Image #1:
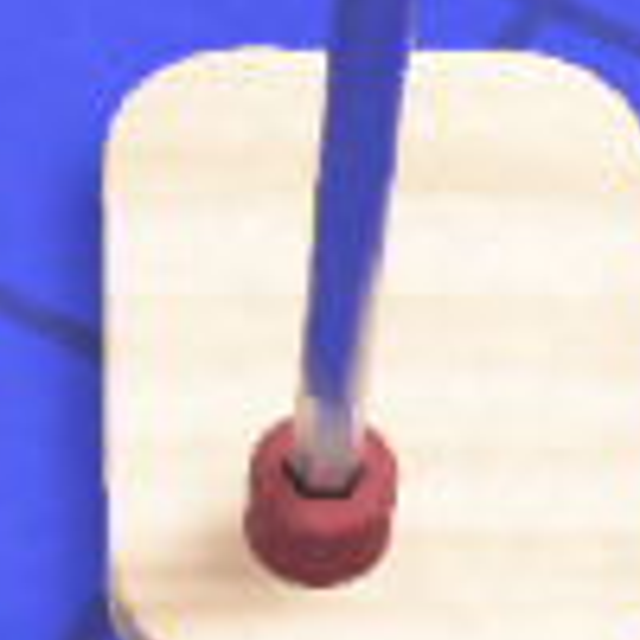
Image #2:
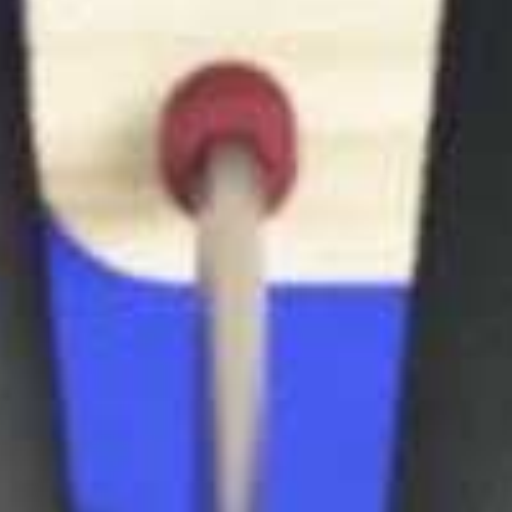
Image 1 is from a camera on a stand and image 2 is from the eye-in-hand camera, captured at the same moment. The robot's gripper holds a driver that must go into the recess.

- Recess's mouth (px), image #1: x=324, y=469
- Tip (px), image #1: x=324, y=466
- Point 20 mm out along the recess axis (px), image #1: x=344, y=278
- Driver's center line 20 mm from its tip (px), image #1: x=344, y=275
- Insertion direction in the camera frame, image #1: [-0.03, 0.46, 0.89]
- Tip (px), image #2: x=229, y=167
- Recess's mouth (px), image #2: x=229, y=167
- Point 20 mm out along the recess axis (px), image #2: x=229, y=308
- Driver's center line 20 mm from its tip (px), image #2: x=229, y=308
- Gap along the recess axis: 0.0002 m
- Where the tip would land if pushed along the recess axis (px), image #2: x=229, y=166
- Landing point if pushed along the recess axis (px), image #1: x=324, y=468
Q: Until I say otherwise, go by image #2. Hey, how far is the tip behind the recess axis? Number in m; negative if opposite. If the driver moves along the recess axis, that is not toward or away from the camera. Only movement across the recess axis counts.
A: -0.0001
